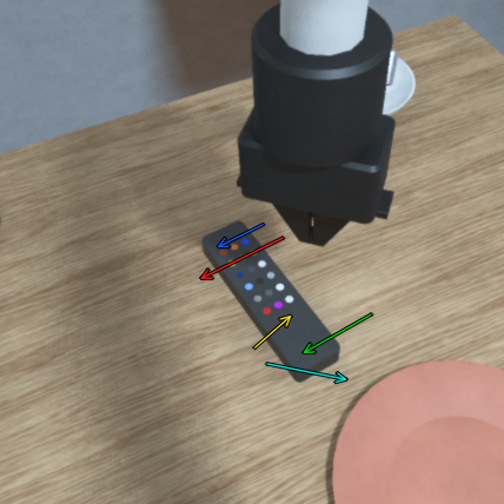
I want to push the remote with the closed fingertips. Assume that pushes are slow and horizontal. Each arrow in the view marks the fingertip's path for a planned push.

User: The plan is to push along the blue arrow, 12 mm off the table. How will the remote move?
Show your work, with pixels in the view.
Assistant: The push goes from (263, 224) to (218, 246).
In the view, it goes mostly left.
The center of mass is at (266, 295).
The push's line passes above the center of mass.
Pushing left, above the center of mass, turns it counterclockwise.
Answer: It slides, and turns counterclockwise by about 20° (seen from above).
